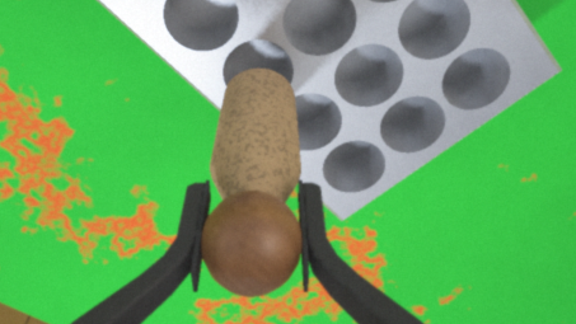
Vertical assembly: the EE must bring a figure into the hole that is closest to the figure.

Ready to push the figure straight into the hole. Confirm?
No. Swing the figure's rear end 3.0° right, pivoting on its leading end. Shift the figure 5 mm to the near side. Then guide it straight in.
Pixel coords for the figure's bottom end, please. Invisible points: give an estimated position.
(259, 100)
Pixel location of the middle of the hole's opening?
(258, 72)
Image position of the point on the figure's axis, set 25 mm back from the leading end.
(257, 137)
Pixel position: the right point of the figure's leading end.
(293, 99)
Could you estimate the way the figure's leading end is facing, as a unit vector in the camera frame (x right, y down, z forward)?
[0.00, -0.44, 0.90]
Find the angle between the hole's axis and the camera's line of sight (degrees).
25.0°
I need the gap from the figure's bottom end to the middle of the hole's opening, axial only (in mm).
13 mm
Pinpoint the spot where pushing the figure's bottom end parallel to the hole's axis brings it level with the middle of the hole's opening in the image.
(258, 84)
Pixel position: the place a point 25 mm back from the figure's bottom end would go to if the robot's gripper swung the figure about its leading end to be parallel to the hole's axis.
(261, 137)
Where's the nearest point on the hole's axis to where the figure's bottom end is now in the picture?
(259, 88)
